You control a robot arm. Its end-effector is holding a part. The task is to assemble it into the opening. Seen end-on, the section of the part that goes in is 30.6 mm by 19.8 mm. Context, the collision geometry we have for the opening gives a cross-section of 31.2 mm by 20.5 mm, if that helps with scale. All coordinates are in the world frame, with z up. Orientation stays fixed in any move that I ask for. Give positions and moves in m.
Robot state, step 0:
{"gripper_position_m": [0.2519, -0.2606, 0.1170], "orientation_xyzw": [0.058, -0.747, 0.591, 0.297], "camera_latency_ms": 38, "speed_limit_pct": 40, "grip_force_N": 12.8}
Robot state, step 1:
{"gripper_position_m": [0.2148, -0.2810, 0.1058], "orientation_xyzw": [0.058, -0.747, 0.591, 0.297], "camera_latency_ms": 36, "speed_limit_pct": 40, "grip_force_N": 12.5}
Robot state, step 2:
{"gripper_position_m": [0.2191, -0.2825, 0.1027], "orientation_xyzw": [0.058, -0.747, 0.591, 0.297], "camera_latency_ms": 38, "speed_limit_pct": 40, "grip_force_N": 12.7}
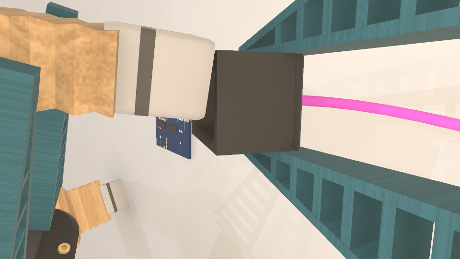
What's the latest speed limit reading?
40%
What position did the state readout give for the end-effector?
[0.2191, -0.2825, 0.1027]
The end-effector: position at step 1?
[0.2148, -0.2810, 0.1058]
